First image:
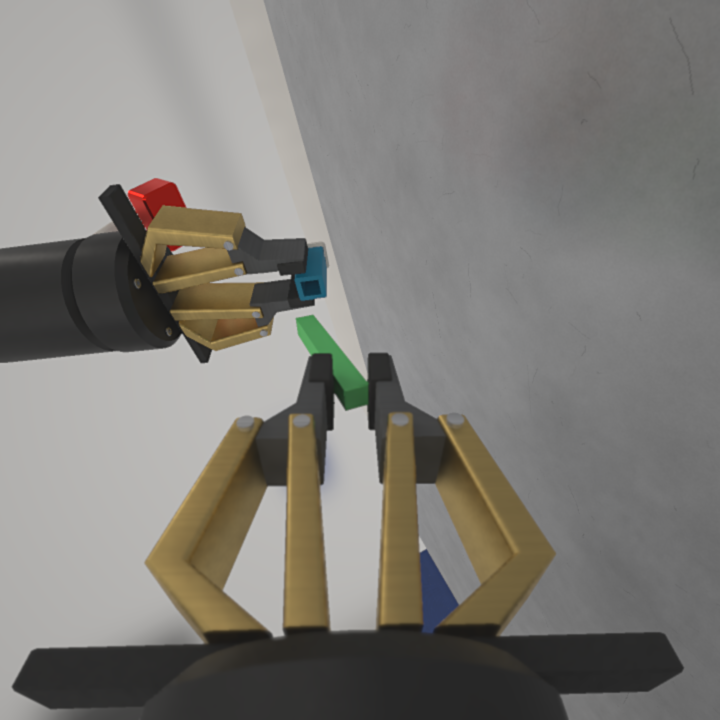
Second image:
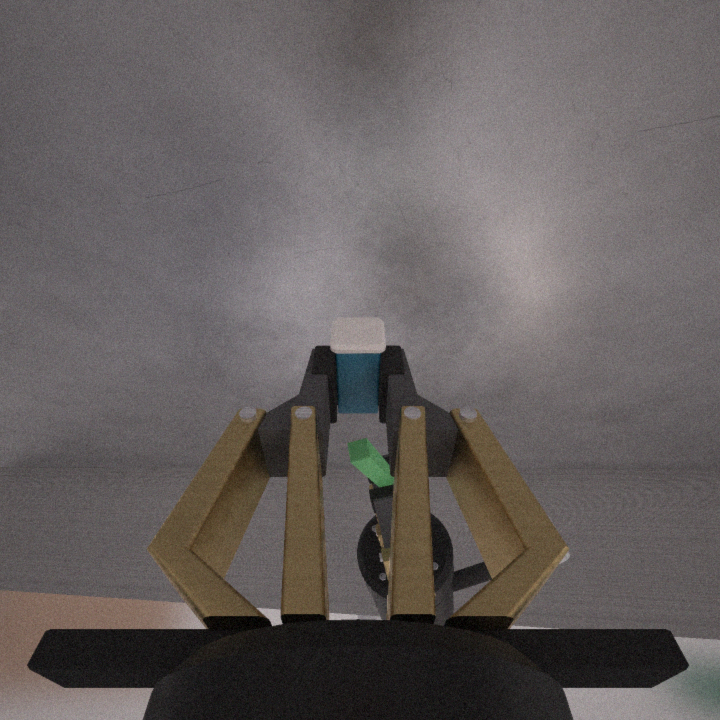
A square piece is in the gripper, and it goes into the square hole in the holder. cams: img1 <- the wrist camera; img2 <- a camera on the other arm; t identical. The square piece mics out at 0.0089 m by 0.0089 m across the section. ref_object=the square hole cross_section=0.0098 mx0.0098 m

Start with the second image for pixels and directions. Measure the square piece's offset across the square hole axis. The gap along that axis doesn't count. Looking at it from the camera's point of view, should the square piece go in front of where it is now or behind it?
behind
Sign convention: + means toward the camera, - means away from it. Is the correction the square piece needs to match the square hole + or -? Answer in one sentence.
The correction is -.
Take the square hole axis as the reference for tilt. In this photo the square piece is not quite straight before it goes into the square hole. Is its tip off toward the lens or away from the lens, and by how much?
Toward the lens, 21°
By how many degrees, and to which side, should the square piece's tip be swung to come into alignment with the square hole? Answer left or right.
15 degrees, right
